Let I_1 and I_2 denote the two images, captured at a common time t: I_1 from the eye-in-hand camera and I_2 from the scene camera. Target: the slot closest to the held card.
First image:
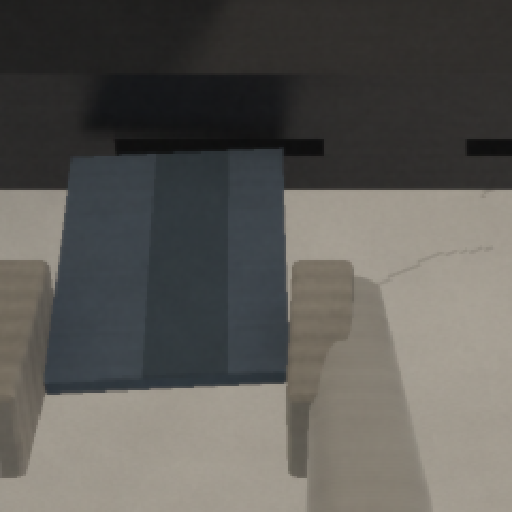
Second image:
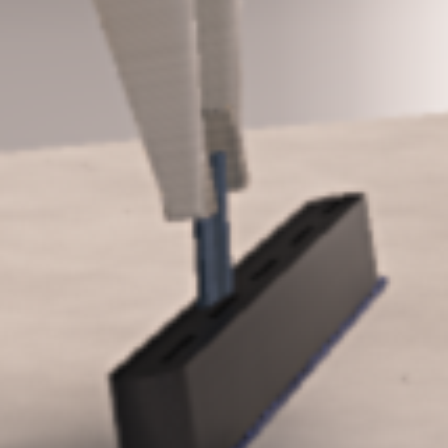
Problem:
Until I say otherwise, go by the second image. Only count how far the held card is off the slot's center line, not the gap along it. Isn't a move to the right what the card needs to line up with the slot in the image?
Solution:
Yes
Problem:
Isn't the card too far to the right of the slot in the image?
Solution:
No
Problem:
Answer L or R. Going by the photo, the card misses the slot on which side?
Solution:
L
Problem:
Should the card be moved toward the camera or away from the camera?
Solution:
away from the camera
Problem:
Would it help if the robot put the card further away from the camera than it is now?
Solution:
Yes
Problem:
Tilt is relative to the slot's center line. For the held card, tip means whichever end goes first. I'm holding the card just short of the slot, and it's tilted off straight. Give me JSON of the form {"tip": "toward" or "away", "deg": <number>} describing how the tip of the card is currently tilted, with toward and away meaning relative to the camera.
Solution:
{"tip": "toward", "deg": 2.2}
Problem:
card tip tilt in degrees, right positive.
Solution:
-5.3
